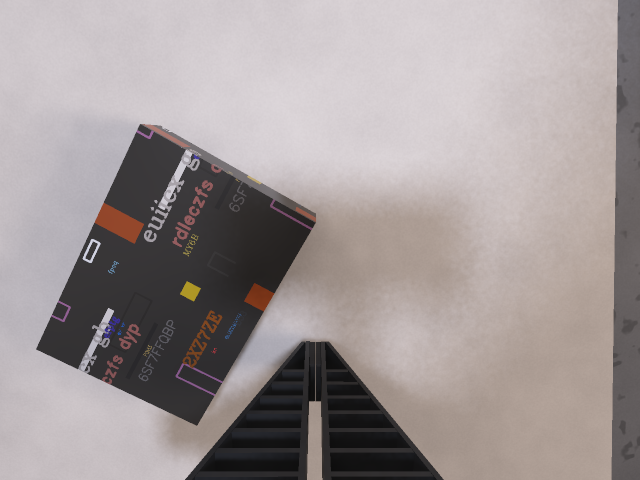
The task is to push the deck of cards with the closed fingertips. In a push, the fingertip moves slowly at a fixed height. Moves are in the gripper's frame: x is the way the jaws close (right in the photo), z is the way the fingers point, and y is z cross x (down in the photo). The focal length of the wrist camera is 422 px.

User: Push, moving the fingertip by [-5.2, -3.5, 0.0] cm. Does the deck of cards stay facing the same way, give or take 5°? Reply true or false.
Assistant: true
